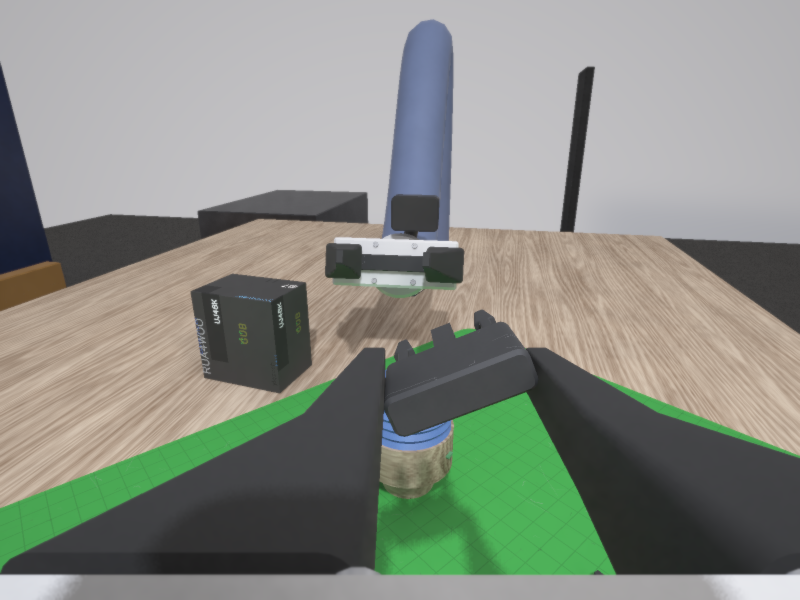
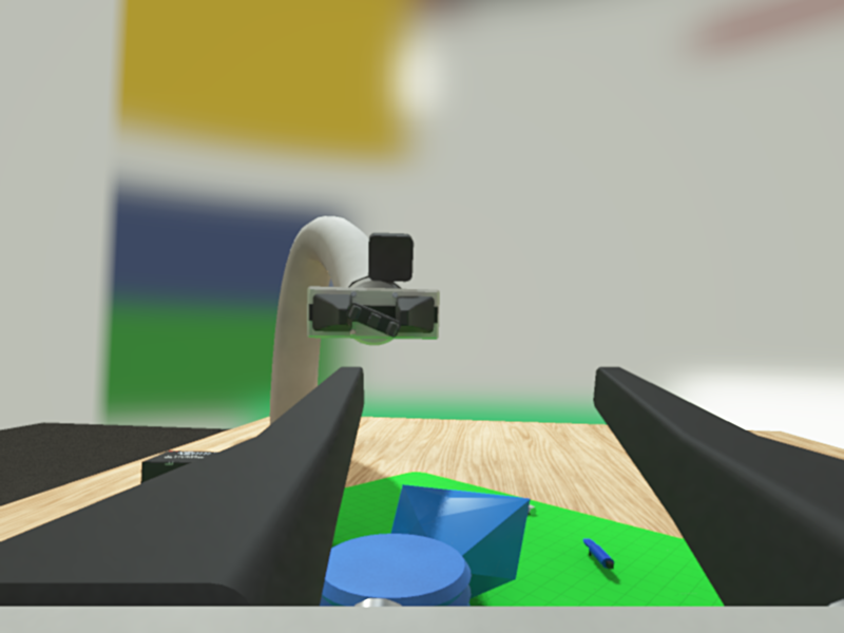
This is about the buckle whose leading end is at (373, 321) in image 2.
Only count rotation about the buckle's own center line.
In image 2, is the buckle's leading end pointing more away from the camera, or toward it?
Toward
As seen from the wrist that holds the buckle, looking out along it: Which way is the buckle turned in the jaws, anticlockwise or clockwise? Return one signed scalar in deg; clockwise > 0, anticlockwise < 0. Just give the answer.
-23
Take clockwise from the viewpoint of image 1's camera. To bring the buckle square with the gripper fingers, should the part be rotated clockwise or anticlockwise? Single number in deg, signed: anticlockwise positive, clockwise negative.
-23
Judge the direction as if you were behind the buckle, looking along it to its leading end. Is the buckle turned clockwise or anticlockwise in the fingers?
Anticlockwise
